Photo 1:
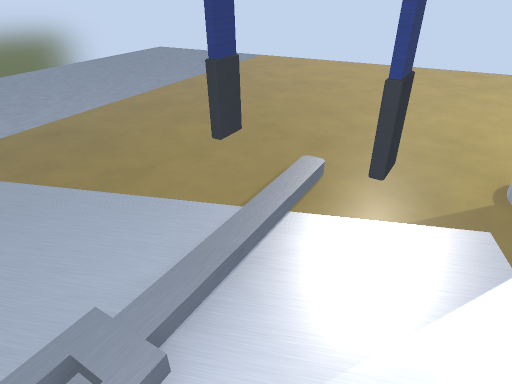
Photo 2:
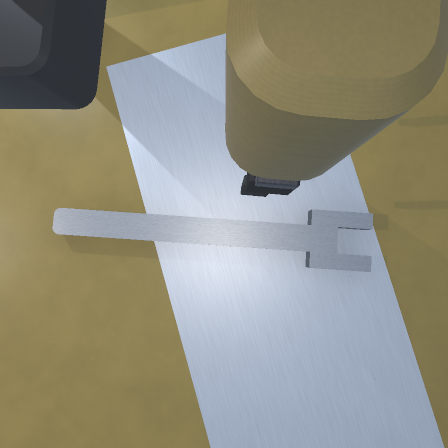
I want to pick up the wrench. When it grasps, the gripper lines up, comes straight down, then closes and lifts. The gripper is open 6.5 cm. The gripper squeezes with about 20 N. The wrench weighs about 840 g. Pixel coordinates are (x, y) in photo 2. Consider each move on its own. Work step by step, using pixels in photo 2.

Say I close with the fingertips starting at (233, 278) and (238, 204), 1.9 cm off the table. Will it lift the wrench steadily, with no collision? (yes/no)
Way in: clear.
Between the pads: nothing. They close 0.5 cm short of it.
Answer: no

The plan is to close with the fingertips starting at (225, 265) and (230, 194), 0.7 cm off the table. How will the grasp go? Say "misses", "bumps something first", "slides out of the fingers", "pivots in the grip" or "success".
Way in: clear.
The fingers overlap it by 0.7 cm from their tips.
Width at the pads: 2.3 cm
Once gripped, the pads press on it head-on.
Weight: about 840 g
Center of mass: (227, 232), 0.1 cm horizontally from the middle of where it's gripped
The pads can hold that.
Answer: success

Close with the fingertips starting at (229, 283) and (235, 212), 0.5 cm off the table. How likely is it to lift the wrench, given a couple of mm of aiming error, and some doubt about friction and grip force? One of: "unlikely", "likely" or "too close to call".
Way in: clear.
The fingers overlap it by 0.9 cm from their tips.
Width at the pads: 2.3 cm
Once gripped, the pads press on it head-on.
Weight: about 840 g
Center of mass: (227, 232), 0.6 cm horizontally from the middle of where it's gripped
The pads can hold that.
Answer: likely

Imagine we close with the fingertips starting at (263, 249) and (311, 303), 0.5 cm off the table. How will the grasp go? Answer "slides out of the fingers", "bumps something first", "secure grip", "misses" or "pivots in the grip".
Way in: a finger hits the wrench at (270, 243).
Answer: bumps something first

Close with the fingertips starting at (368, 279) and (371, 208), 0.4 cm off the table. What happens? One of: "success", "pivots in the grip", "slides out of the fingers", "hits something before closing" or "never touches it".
Way in: clear.
The fingers overlap it by 1.0 cm from their tips.
Width at the pads: 5.1 cm
Once gripped, the pads press on it head-on.
Weight: about 840 g
Center of mass: (227, 232), 12.8 cm horizontally from the middle of where it's gripped
That's more twist than the pads can resist.
Answer: pivots in the grip

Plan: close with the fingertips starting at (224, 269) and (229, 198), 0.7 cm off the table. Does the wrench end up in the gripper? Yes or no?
Way in: clear.
The fingers overlap it by 0.7 cm from their tips.
Width at the pads: 2.3 cm
Once gripped, the pads press on it head-on.
Weight: about 840 g
Center of mass: (227, 232), 0.0 cm horizontally from the middle of where it's gripped
The pads can hold that.
Answer: Yes

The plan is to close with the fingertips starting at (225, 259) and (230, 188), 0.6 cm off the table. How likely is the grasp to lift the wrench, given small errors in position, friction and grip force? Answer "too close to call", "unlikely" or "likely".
Way in: clear.
The fingers overlap it by 0.8 cm from their tips.
Width at the pads: 2.3 cm
Once gripped, the pads press on it head-on.
Weight: about 840 g
Center of mass: (227, 232), 0.1 cm horizontally from the middle of where it's gripped
The pads can hold that.
Answer: likely

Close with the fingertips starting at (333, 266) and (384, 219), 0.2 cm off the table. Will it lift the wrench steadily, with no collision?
Way in: a finger hits the wrench at (327, 263).
Answer: No.
